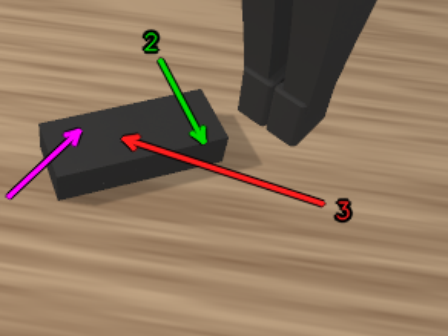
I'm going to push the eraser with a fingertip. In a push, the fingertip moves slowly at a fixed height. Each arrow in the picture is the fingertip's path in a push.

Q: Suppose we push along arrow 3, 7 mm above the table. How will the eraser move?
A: It slides, and turns counterclockwise by about 25° (seen from above).
